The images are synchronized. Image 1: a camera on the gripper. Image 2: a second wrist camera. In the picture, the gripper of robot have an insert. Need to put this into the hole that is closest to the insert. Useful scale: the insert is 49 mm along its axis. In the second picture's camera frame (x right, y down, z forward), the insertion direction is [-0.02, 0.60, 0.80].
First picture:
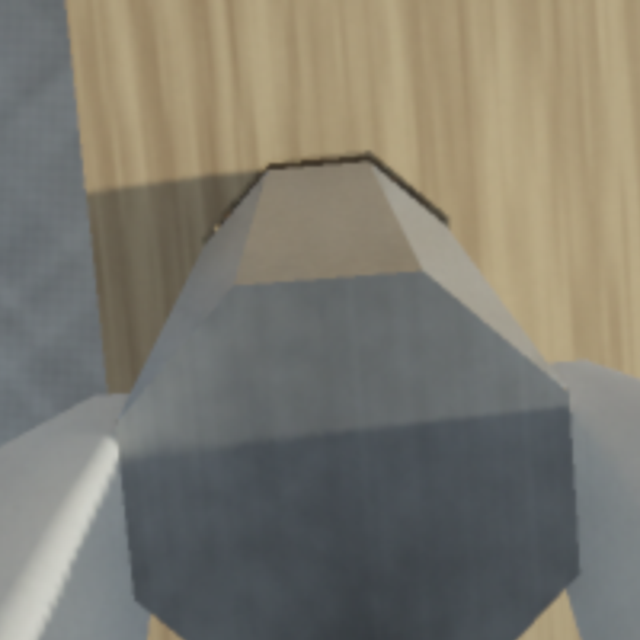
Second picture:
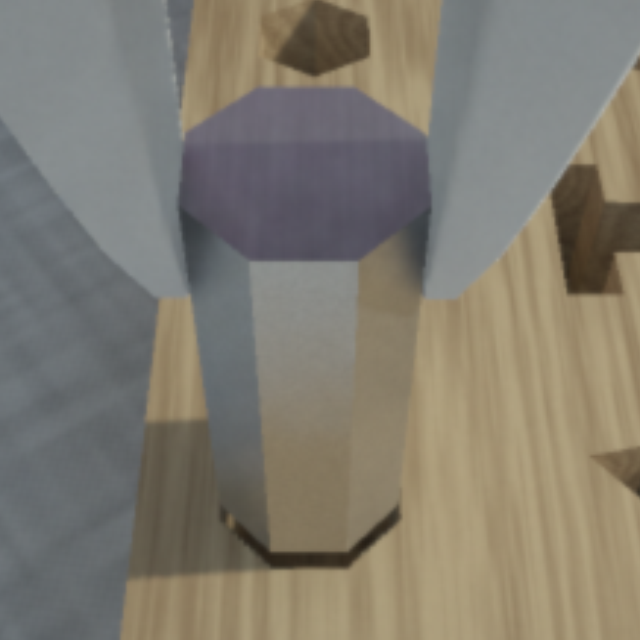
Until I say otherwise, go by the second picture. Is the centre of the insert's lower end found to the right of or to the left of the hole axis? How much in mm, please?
0.1 mm left

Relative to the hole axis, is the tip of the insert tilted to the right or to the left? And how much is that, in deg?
0 deg
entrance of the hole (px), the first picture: (328, 277)
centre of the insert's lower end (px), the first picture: (328, 285)
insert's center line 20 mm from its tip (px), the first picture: (333, 342)
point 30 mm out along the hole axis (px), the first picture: (336, 366)
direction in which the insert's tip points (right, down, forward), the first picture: [0.07, -0.12, 0.99]
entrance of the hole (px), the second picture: (310, 486)
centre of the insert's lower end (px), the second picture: (309, 472)
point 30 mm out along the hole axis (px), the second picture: (308, 333)
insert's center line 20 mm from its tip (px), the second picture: (308, 373)
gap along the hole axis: 3.4 mm
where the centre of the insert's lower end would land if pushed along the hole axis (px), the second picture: (309, 487)
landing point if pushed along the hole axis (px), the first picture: (327, 278)
